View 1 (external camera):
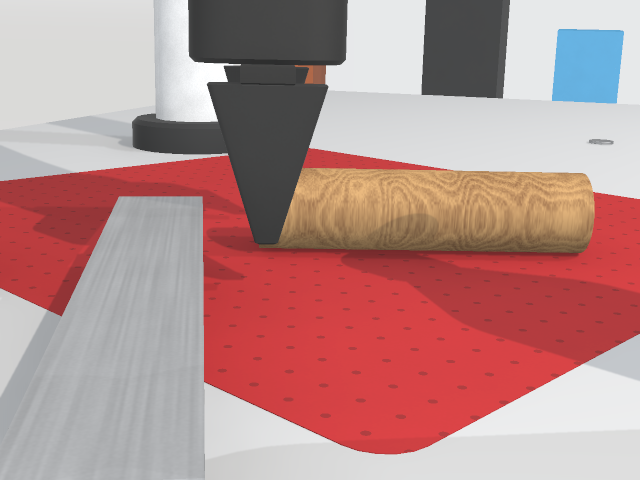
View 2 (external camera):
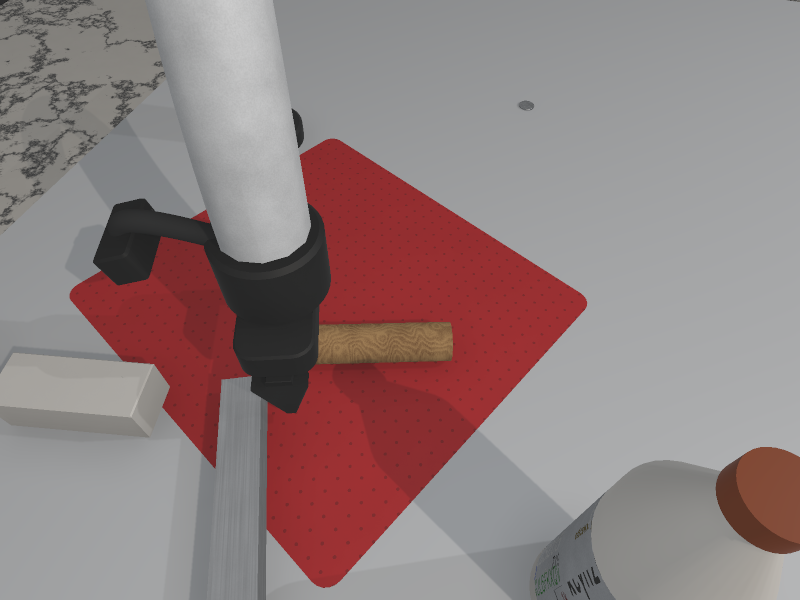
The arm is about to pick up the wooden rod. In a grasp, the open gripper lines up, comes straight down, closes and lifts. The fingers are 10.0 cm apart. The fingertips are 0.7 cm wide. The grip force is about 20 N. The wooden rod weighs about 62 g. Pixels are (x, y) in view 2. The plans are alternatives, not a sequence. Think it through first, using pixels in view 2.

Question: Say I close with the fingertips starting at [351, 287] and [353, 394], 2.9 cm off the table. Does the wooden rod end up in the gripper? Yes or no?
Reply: Way in: clear.
The fingers overlap it by 0.3 cm from their tips.
They meet a corner or a slope.
That's too steep for friction to hold.
Answer: No

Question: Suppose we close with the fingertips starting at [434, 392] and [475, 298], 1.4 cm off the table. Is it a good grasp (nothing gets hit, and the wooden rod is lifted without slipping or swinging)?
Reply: Way in: clear.
The fingers overlap it by 1.8 cm from their tips.
They only catch its edge, so the first finger pushes it aside.
Answer: No

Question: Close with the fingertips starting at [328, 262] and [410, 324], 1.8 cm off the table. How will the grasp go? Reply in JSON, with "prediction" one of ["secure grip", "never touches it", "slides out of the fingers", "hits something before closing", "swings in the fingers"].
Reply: Way in: a finger hits the wooden rod at [414, 324].
Answer: {"prediction": "hits something before closing"}

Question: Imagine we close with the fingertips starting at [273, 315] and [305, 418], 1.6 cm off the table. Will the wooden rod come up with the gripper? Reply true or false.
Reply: Way in: clear.
The fingers overlap it by 0.9 cm from their tips.
They only catch its edge, so the first finger pushes it aside.
Answer: false

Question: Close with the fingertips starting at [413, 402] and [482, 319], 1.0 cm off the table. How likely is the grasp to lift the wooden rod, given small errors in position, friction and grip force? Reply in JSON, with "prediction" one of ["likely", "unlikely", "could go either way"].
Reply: Way in: clear.
The fingers overlap it by 2.0 cm from their tips.
They only catch its edge, so the first finger pushes it aside.
Answer: {"prediction": "unlikely"}
